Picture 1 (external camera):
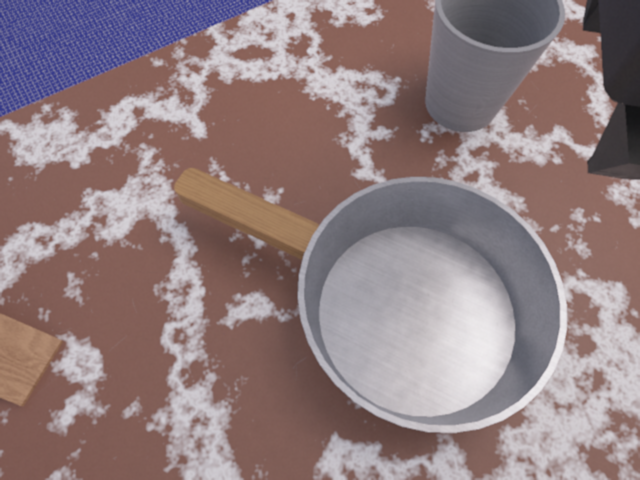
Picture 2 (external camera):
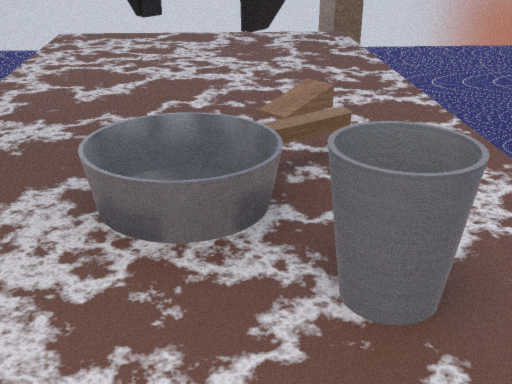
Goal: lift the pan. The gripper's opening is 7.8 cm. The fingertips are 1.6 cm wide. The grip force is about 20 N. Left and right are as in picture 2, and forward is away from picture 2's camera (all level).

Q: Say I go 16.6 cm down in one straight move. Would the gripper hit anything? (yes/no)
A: yes
